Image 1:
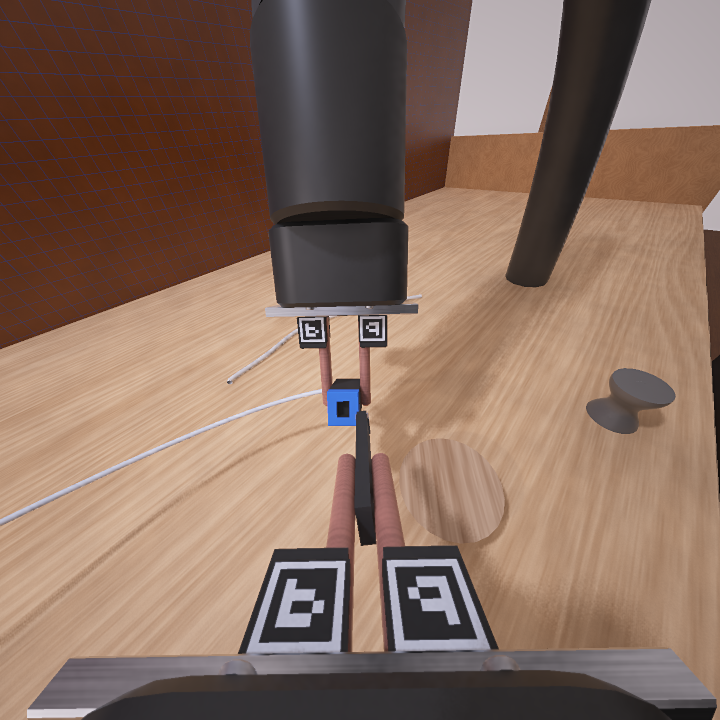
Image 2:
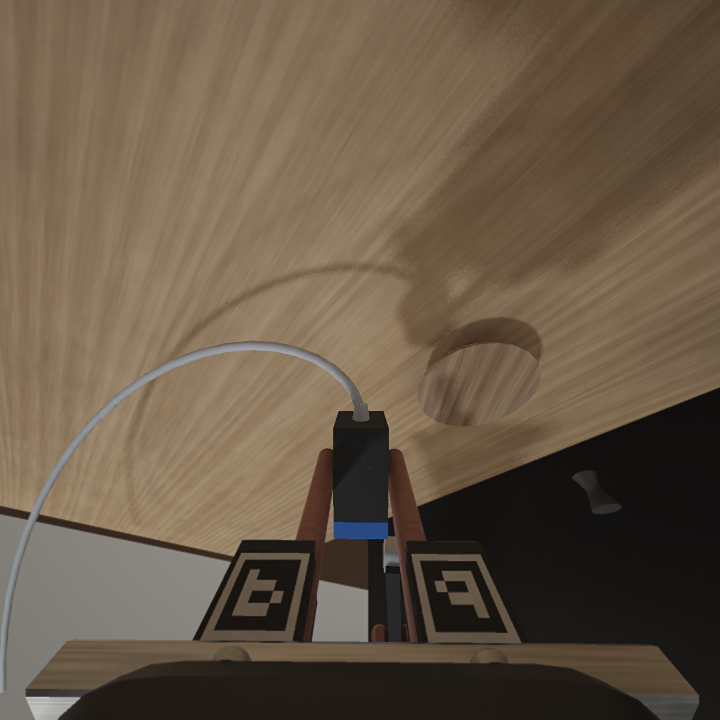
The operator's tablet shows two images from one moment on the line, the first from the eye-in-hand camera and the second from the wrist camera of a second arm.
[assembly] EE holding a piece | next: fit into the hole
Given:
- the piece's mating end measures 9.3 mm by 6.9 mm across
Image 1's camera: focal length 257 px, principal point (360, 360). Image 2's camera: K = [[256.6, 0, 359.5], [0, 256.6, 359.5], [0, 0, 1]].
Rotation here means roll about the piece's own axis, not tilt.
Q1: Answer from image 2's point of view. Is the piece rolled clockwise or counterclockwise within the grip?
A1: Clockwise
